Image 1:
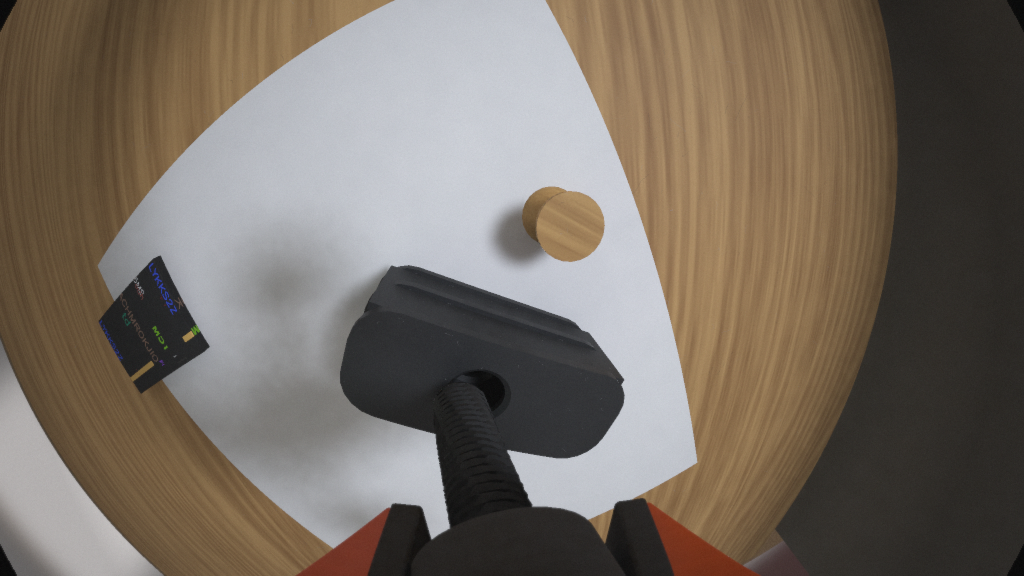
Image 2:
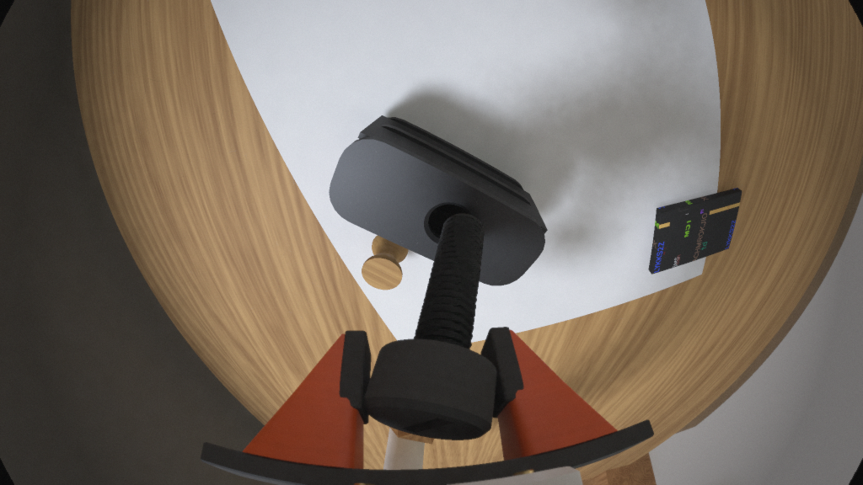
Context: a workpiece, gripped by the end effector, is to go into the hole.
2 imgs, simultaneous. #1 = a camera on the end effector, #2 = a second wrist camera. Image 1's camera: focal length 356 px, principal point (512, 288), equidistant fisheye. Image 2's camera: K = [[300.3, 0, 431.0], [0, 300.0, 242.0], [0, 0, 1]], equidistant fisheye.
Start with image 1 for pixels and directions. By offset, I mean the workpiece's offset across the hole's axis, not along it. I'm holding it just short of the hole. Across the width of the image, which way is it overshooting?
To the left.
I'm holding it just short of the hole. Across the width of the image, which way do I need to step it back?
To the right.
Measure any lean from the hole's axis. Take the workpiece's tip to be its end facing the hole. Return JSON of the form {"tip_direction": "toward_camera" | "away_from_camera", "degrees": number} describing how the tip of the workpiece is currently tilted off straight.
{"tip_direction": "away_from_camera", "degrees": 8}
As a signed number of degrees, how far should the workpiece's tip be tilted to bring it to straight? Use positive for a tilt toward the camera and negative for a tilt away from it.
+8°
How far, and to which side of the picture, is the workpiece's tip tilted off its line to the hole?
6° to the left
